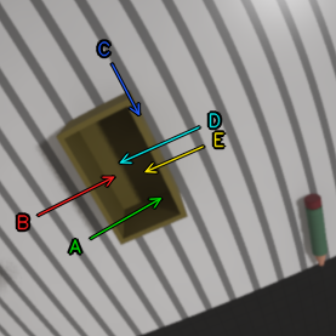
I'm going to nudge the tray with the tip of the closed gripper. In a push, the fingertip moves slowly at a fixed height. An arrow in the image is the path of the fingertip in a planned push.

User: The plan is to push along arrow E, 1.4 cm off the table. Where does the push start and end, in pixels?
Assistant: From (203, 146) to (145, 171)

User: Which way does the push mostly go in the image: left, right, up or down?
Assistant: left

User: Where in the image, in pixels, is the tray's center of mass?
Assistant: (125, 163)

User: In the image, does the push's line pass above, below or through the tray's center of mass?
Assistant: Below it

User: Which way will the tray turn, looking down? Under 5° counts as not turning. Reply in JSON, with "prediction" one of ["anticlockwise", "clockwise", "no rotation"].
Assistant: {"prediction": "clockwise"}
